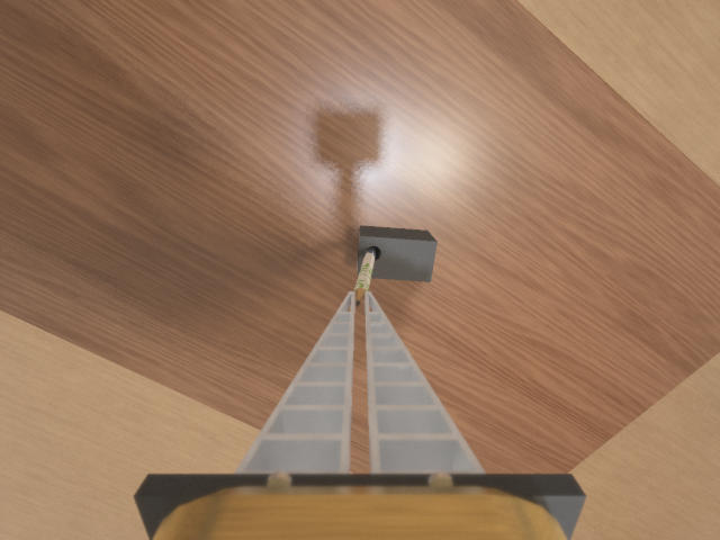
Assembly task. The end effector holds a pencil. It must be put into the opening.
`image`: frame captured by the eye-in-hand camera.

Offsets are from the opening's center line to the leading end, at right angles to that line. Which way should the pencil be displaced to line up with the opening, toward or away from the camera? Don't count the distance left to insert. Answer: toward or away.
away
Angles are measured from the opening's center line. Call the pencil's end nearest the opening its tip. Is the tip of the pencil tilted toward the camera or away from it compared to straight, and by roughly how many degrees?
Away from the camera, 2°
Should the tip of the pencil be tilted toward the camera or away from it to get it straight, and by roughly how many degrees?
Toward the camera, 2°
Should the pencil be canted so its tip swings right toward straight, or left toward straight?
Left
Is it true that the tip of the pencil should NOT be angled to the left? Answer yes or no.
no
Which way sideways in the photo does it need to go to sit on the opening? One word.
right
